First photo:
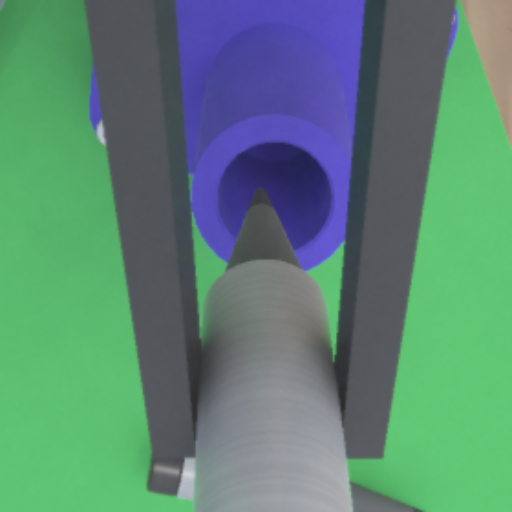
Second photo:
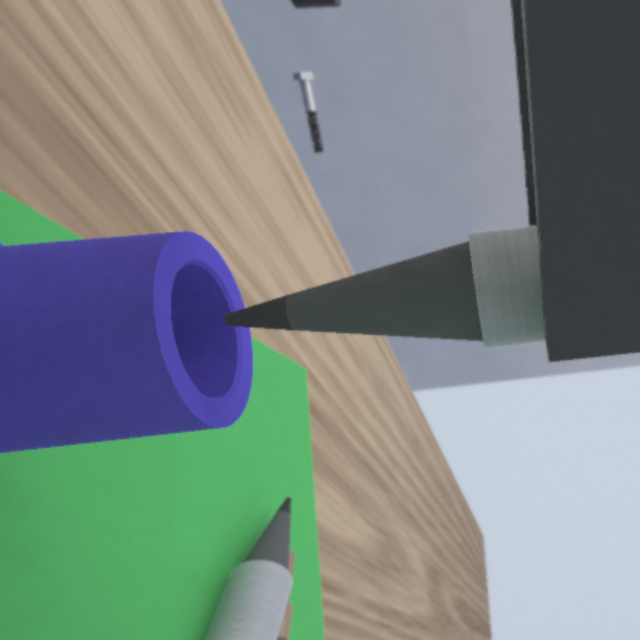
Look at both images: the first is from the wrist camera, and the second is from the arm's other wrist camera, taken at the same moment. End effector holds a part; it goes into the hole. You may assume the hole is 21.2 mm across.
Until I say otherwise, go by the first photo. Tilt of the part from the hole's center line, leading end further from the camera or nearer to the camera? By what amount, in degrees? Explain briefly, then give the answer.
If it were straight, the part would be seen about 26° from end-on
It's seen about 26° from end-on
Its tail end leans 26 - 26 = 0°
Answer: 0°
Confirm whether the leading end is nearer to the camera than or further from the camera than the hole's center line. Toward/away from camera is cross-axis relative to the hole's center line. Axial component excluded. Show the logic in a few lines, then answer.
The first photo: leading end at [260, 192], hole at [274, 202]
The second photo: leading end at [227, 319], hole at [210, 331]
Let g be the gap along the axis, d the offset away from the first photo's camera, and s the offset to the right in the first photo
s ≈ -2.5 mm
In the first photo it looks -1.6 mm out along the axis: 0.45 g + 0.89 d + 0.02 s = -1.6
In the second photo it looks 2.5 mm out along the axis: 0.92 g + 0.26 d + 0.3 s = 2.5
Solving: g = 4.7 mm, d = -4.1 mm
Answer: Nearer
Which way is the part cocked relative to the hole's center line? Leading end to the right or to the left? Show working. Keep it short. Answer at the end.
Leading end at [260, 192]
50 mm back along its center line: [267, 369]
If it were straight, that would be at [256, 369]
The difference has a component of 10.3 px to the right
At about 7.31 px/mm, that's 10.3 / 7.31 = 1.4 mm
Its tail end leans asin(1.4 / 50) = 2° that way, so its leading end points to the left
Answer: Left
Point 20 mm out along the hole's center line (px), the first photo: [274, 260]
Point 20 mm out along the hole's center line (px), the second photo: [340, 318]
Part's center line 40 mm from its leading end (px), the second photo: [492, 290]
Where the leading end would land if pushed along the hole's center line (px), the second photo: [194, 323]
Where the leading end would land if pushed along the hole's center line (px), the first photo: [260, 180]
